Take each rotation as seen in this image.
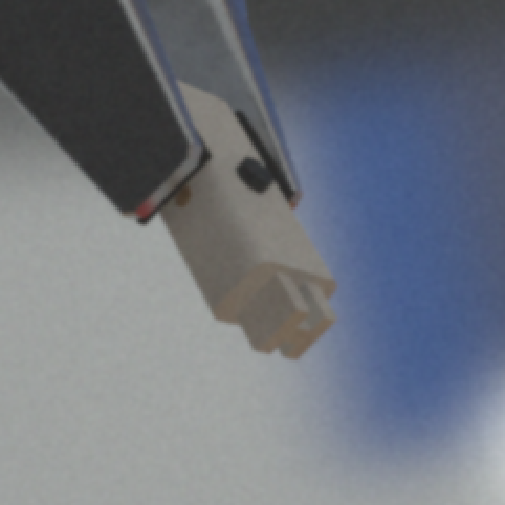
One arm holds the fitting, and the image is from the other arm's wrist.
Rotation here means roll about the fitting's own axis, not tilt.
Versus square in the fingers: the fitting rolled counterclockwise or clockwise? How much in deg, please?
4.0° counterclockwise
